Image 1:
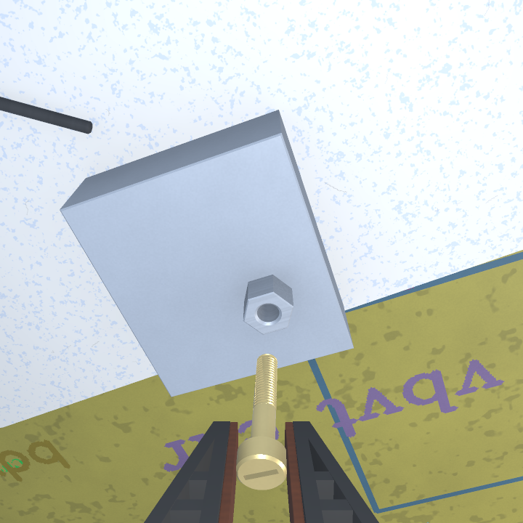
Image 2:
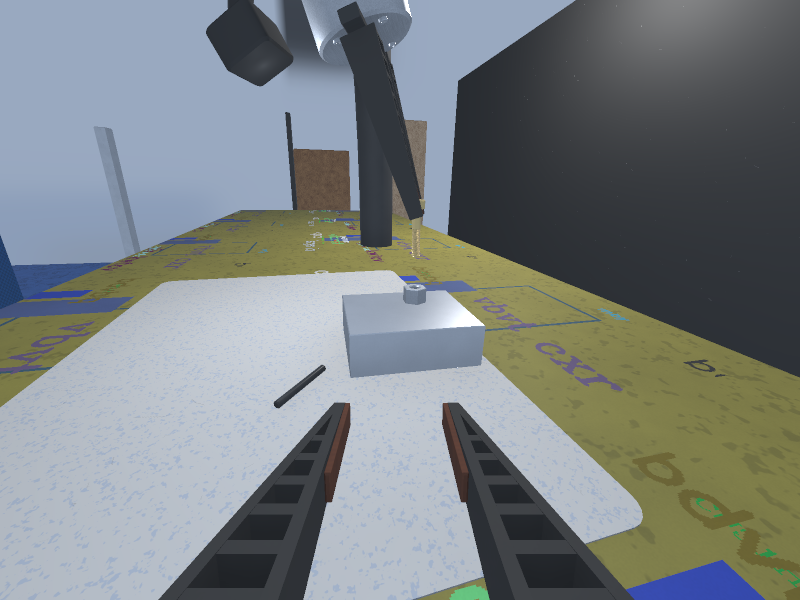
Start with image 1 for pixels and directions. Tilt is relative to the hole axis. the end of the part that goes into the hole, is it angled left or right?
right
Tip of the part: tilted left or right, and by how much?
Right by 3°
